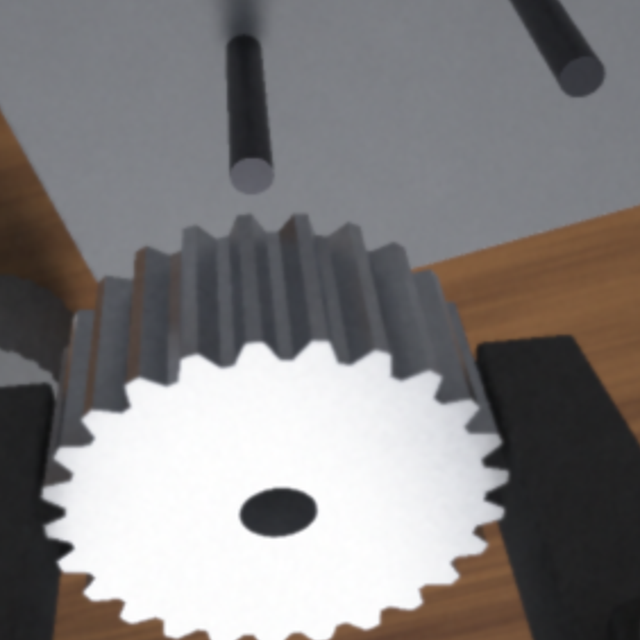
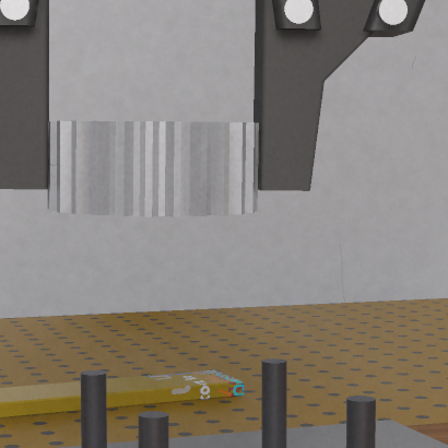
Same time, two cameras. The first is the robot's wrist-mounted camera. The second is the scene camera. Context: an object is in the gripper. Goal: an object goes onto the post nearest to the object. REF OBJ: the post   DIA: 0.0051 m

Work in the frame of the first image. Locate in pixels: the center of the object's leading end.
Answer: (266, 375)
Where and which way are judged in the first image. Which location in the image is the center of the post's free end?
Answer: (252, 176)
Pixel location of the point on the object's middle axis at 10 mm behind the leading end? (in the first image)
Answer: (274, 466)
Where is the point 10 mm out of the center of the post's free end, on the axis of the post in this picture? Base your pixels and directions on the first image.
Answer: (255, 228)
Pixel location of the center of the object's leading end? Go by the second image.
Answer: (152, 209)
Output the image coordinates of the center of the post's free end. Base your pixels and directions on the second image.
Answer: (153, 414)
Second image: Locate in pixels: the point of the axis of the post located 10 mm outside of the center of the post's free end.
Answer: (153, 355)
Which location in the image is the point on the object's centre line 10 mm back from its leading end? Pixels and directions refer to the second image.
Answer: (152, 149)
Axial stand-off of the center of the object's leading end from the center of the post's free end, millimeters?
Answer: 34 mm
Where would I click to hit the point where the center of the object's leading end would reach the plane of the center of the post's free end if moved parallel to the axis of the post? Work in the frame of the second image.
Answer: (153, 411)
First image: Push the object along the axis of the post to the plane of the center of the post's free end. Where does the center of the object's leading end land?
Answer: (251, 161)
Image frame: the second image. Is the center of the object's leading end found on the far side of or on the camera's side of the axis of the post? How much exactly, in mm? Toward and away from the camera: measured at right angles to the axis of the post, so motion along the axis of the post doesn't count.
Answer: Far side, 2 mm
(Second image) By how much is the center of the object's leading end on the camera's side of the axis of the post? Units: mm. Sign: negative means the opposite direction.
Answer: -2
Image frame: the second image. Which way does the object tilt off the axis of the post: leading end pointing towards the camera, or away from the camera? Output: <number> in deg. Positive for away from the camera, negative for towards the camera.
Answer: 0.0
